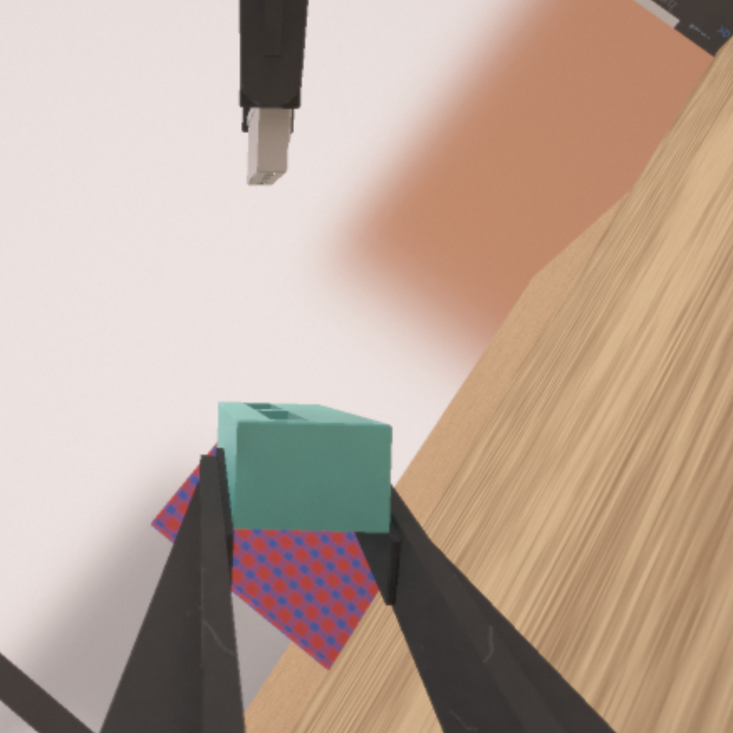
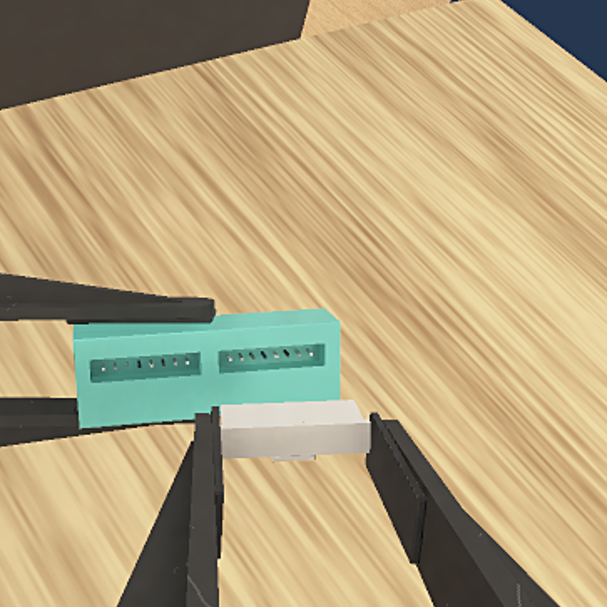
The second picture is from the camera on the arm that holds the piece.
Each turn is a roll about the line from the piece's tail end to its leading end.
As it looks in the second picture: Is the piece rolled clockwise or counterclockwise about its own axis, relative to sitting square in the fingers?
Counterclockwise

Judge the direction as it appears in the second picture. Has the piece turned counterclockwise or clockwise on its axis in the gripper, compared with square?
Counterclockwise
